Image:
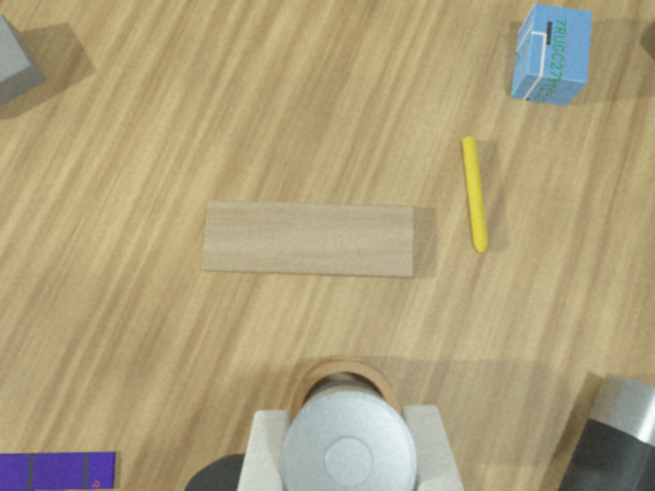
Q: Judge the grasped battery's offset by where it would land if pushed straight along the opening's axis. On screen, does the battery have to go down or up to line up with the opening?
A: Up
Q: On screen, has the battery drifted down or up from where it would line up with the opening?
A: Down
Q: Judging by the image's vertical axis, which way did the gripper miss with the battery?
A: Down
